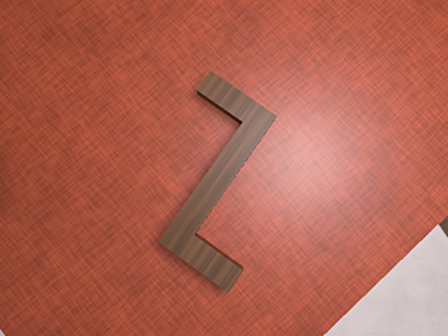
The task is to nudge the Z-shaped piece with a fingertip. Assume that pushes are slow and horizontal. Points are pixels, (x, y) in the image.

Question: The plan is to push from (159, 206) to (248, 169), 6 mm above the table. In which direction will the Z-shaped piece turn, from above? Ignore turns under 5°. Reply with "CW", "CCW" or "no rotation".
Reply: CCW
